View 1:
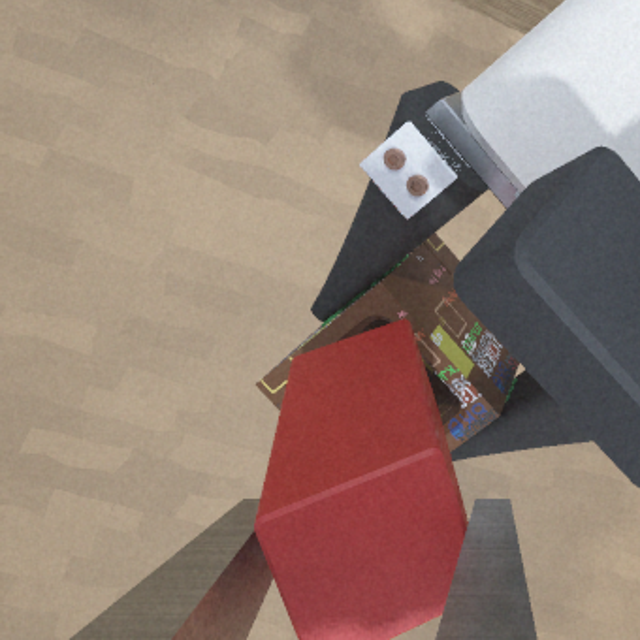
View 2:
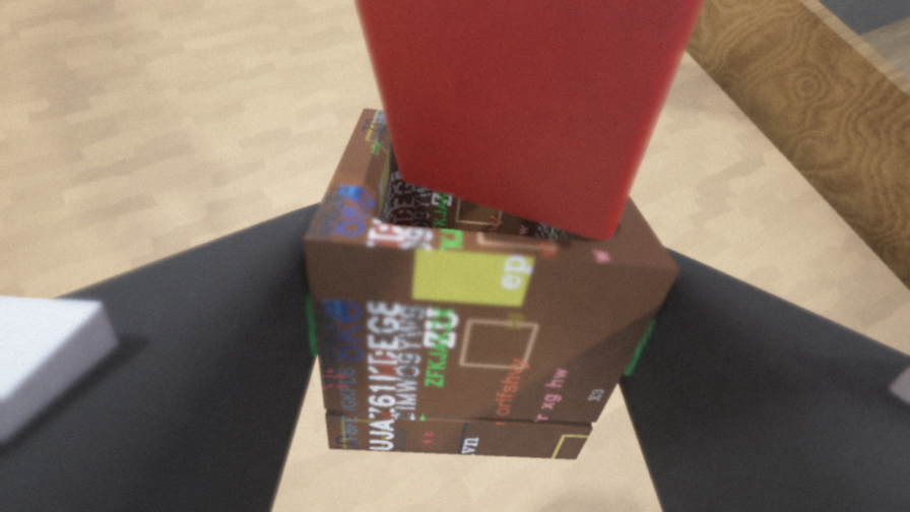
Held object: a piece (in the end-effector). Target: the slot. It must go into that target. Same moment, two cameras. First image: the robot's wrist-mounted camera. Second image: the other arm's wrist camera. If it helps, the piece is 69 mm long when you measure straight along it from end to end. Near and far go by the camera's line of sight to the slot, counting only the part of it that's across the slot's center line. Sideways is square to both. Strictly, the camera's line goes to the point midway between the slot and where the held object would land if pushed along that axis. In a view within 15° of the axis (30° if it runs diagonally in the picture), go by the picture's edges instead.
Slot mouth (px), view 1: (376, 400)
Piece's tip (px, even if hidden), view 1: (368, 388)
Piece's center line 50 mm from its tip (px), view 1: (373, 497)
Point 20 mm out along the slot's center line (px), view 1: (345, 443)
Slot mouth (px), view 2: (485, 169)
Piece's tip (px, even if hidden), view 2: (533, 138)
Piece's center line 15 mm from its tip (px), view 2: (542, 38)
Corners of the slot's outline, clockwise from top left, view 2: (393, 122), (562, 140), (613, 235), (368, 214)
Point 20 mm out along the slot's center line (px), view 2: (507, 37)
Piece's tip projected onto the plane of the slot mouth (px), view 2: (520, 191)
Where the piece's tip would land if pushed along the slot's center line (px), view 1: (380, 372)
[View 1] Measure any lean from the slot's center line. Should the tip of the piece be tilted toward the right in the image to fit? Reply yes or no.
yes
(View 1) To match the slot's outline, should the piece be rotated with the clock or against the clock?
against
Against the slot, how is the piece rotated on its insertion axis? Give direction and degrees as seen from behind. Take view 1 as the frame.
Clockwise 25.4°
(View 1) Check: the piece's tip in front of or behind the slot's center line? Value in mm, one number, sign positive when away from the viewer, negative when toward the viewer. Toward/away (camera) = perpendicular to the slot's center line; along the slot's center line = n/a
-7.5
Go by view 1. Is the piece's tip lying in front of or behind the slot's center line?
In front
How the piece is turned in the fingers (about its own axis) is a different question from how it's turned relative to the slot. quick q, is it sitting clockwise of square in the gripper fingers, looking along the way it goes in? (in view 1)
no
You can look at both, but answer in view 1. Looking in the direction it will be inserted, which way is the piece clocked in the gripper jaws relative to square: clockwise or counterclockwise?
Counterclockwise
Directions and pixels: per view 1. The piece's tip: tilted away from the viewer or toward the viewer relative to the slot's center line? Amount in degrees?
Away, 17.4°
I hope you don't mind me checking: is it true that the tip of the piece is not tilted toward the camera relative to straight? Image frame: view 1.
Yes
